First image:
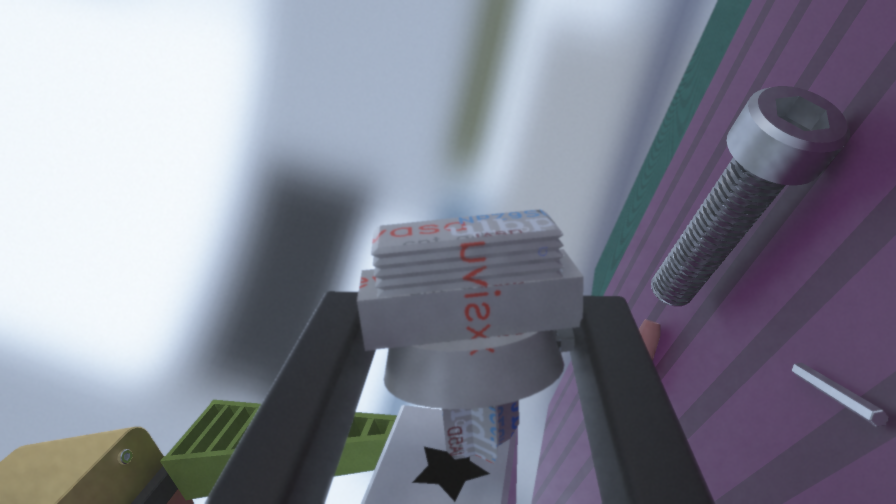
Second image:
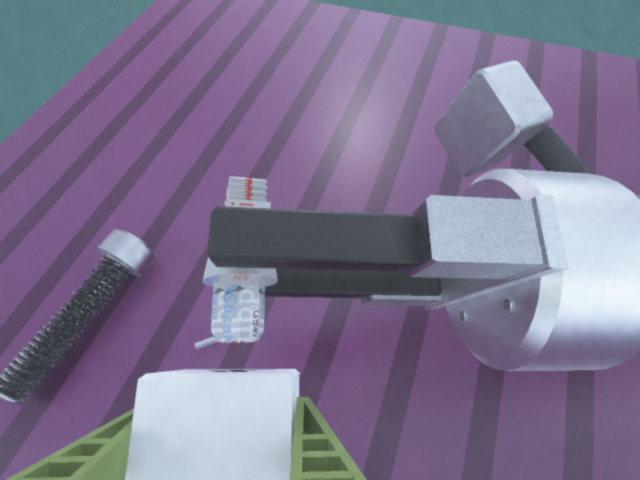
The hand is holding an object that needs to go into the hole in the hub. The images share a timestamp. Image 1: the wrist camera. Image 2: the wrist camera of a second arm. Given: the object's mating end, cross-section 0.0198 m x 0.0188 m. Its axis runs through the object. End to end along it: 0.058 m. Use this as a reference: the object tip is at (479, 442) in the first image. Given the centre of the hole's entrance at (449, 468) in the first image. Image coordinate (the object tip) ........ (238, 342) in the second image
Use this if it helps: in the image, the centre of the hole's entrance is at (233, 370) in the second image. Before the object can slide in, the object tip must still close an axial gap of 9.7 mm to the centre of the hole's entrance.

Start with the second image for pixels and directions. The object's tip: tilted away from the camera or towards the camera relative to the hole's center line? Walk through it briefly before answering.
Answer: If it were straight, the object would be seen about 92° from end-on
It's seen about 89° from end-on
Its rear end leans 92 - 89 = 3° towards the camera, so its tip points away from the camera
Answer: away
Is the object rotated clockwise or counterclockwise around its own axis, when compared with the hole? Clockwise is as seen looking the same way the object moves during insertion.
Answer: counterclockwise
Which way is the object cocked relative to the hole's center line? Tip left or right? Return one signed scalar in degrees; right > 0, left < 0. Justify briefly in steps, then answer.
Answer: Tip at (238, 342)
50 mm back along its center line: (242, 213)
If it were straight, that would be at (245, 215)
The difference has a component of 3.0 px left
At about 2.51 px/mm, that's 3.0 / 2.51 = 1.2 mm
Its rear end leans asin(1.2 / 50) = 1° that way, so its tip points right
Answer: 1
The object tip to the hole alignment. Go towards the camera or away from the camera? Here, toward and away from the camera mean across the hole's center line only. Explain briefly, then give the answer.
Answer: The second image: tip at (238, 342), hole at (233, 370)
The first image: tip at (479, 442), hole at (449, 468)
Let g be the gap along the axis, d the offset away from the second image's camera, and s the offset to the right in the second image
s ≈ 1.2 mm
In the second image it looks 10.0 mm out along the axis: 1.0 g + 0.04 d = 10.0
In the first image it looks 7.6 mm across the axis (right is positive): 1.0 d - 0.02 s = 7.6
Solving: g = 9.7 mm, d = 7.6 mm
Answer: towards
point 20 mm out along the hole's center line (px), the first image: (447, 407)
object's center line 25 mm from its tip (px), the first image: (473, 359)
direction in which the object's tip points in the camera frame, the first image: [0.08, 0.92, 0.40]
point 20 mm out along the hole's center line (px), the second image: (236, 311)
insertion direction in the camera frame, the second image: [0.00, 0.95, -0.30]
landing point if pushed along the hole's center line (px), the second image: (236, 370)
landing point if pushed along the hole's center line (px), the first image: (479, 471)
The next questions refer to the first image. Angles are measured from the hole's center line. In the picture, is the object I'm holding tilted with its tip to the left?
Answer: No
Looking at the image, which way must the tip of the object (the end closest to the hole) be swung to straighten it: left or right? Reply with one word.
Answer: left
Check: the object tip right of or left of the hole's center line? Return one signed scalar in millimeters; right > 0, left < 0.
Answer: 7.6
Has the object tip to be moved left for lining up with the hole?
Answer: yes
